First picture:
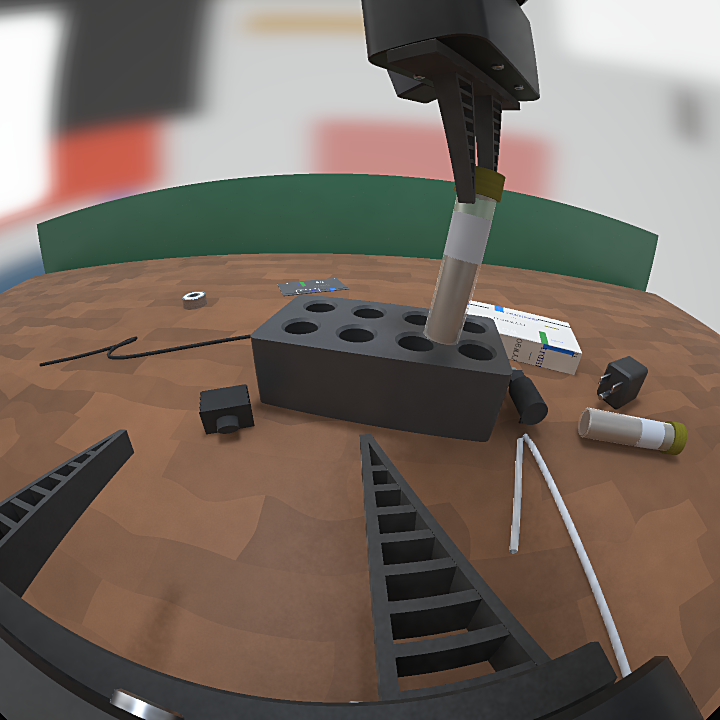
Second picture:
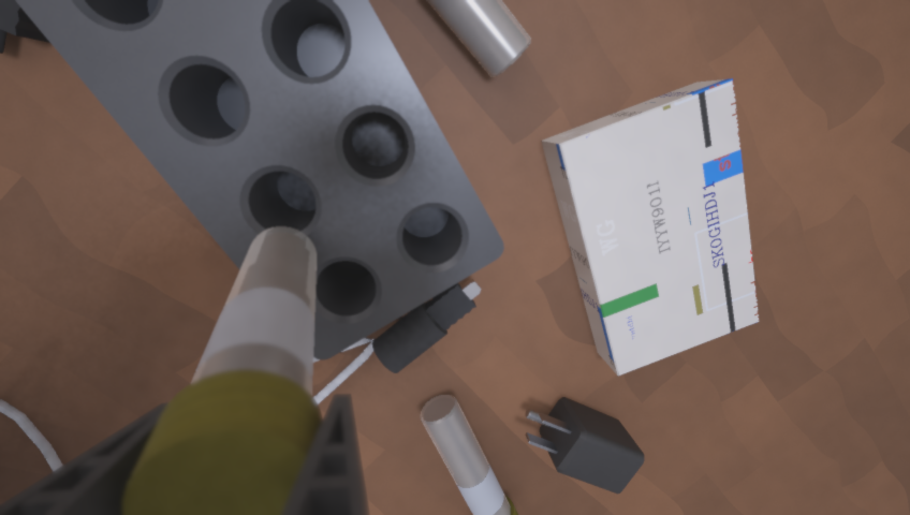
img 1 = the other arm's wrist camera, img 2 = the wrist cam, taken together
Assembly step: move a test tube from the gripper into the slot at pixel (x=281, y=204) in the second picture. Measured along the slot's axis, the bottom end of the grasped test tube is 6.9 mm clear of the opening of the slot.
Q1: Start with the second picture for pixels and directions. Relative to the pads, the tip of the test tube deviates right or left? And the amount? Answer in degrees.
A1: 13° left
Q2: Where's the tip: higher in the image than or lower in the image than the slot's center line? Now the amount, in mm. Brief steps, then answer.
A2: Tip at x=283, y=255, slot at x=281, y=204
Gap along the axis ≈ 6.9 mm
Pushed straight in, it lands at x=288, y=249
Its miss has a component of 45.0 px down in the image
Scale that way ≈ 3.07 px/mm
Offset = 45.0 / 3.07 = 14.7 mm
Final answer: 14.7 mm lower
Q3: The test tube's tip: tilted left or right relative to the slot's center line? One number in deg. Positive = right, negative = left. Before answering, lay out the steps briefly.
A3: Tip at x=283, y=255
50 mm back along its center line: x=264, y=341
If it were straight, that would be at x=228, y=329
The difference has a component of 32.6 px right
At about 5.09 px/mm, that's 32.6 / 5.09 = 6.4 mm
Its back end leans asin(6.4 / 50) = 7° that way, so its tip points left
Final answer: -7
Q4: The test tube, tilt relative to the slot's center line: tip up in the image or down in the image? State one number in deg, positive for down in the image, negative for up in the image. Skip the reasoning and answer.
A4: -4
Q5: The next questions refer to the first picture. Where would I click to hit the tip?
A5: x=440, y=338
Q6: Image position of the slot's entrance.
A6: x=416, y=340
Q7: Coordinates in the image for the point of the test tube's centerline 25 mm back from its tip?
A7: x=453, y=294
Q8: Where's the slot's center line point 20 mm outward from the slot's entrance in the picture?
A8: x=420, y=308
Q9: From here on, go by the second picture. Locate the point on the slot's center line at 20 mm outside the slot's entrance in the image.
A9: x=264, y=219
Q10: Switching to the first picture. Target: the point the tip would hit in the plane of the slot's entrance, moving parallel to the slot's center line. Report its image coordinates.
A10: x=438, y=349
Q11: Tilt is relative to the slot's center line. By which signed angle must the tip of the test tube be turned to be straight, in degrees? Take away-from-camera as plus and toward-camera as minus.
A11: +5°
